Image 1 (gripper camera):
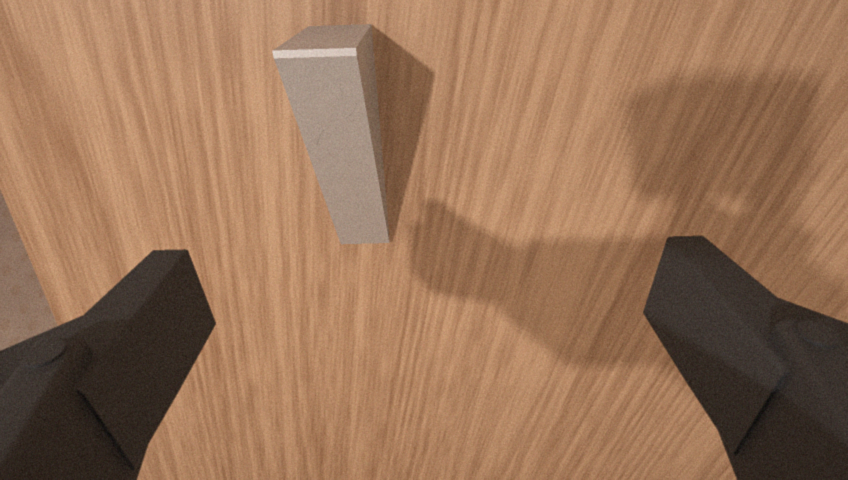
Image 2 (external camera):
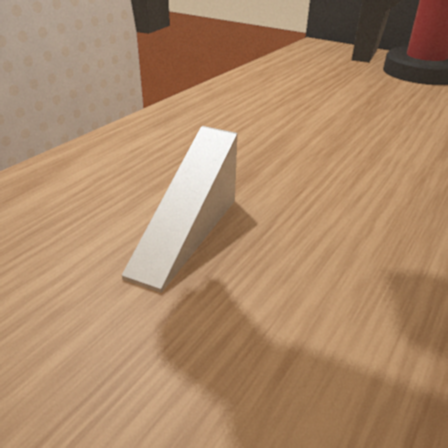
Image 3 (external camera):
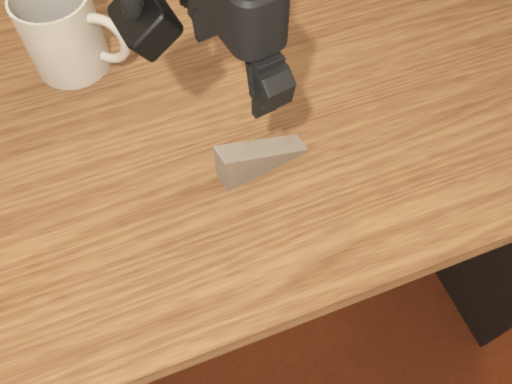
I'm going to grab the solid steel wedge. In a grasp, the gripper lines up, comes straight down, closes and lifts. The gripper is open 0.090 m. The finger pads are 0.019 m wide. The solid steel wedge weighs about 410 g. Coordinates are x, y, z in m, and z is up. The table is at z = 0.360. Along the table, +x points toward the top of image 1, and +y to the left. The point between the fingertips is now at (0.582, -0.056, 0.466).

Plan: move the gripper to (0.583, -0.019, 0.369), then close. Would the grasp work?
Yes.

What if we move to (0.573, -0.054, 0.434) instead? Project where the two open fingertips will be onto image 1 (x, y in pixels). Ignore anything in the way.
(251, 238) and (582, 230)

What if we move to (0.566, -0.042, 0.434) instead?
(214, 259) and (535, 250)
